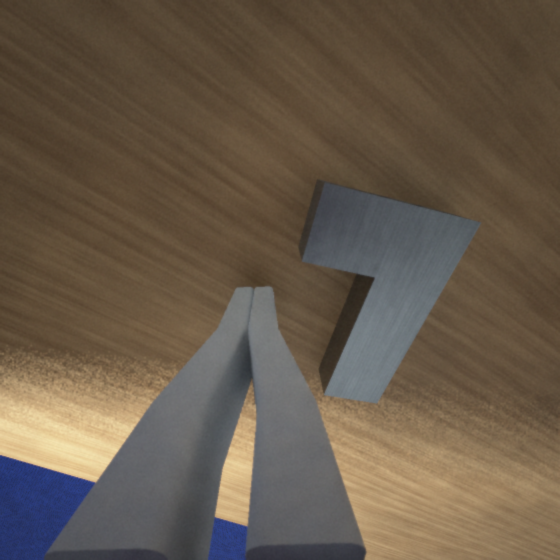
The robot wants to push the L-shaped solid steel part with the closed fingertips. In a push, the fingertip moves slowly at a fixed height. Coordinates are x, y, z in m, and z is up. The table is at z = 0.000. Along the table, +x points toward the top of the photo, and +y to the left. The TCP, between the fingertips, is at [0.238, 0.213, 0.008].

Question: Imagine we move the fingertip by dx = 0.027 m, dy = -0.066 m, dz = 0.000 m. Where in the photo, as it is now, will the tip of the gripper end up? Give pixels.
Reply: [430, 248]

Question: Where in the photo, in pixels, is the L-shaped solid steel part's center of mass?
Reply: [374, 294]

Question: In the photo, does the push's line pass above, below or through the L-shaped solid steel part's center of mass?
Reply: Above it

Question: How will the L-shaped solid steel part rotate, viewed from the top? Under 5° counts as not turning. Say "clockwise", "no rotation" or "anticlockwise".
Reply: clockwise

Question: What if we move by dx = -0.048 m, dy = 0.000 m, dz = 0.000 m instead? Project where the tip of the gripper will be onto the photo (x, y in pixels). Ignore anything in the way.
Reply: [259, 394]
